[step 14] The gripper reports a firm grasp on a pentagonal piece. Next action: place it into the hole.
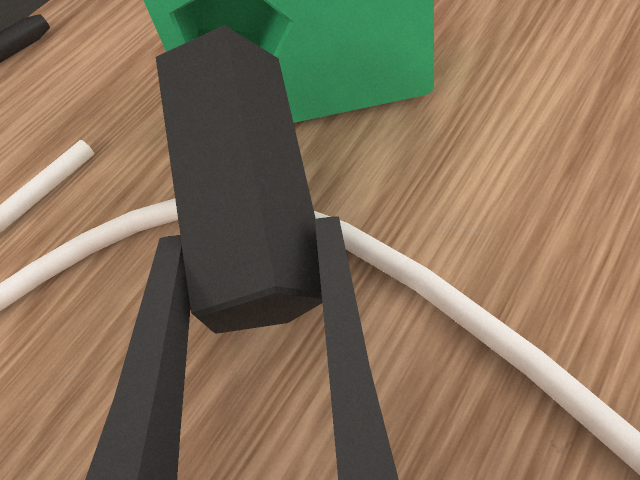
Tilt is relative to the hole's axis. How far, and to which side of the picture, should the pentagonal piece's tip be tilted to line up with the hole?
7° to the right
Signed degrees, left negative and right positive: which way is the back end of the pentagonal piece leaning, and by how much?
+7°
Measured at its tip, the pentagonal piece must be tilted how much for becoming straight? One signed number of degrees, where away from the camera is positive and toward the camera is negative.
+16°
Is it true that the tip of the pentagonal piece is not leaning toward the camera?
No
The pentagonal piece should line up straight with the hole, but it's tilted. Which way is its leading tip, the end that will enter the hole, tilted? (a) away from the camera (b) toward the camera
b
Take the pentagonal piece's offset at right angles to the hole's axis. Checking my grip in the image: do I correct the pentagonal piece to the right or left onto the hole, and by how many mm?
Right, 4.8 mm
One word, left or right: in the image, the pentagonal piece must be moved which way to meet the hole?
right
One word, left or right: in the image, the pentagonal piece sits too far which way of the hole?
left
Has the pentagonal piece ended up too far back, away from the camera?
No
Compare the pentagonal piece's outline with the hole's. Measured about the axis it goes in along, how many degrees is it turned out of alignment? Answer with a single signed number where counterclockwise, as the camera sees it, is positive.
-4 degrees
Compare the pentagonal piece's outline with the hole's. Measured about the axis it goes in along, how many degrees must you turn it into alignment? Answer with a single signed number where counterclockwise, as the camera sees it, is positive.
+4 degrees
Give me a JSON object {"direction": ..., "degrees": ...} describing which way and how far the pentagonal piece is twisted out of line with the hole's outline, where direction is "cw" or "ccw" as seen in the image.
{"direction": "cw", "degrees": 4}
